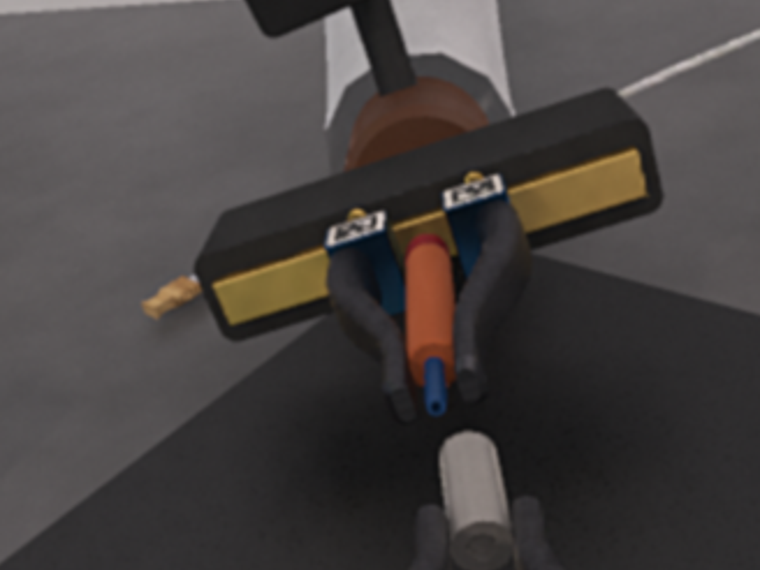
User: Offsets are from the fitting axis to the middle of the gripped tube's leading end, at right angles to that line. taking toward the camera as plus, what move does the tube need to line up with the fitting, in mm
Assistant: -1 mm

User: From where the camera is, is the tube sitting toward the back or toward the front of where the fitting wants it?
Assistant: front

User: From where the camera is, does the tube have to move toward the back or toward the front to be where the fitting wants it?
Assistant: back

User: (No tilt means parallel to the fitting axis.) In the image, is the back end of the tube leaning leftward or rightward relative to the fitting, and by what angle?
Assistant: Rightward, 1.8°

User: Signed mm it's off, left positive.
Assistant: -5 mm

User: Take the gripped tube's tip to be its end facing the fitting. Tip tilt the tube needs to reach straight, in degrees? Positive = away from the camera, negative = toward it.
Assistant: +2.6°
